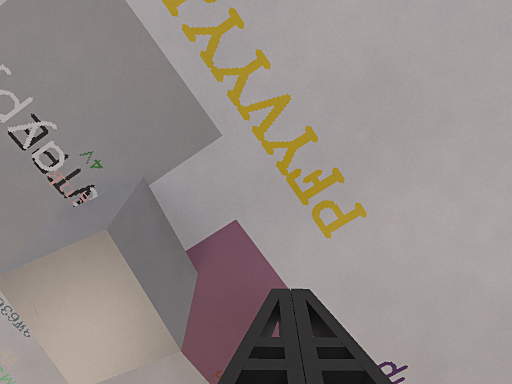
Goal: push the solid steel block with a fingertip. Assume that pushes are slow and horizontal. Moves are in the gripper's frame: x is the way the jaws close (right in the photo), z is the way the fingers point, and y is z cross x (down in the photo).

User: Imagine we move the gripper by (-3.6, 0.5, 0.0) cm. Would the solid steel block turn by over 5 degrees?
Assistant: Yes.

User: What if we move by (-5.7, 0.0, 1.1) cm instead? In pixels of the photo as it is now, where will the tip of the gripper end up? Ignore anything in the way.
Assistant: (79, 275)

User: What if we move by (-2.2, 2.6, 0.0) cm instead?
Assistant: (204, 379)

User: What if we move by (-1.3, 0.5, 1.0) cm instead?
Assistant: (240, 292)
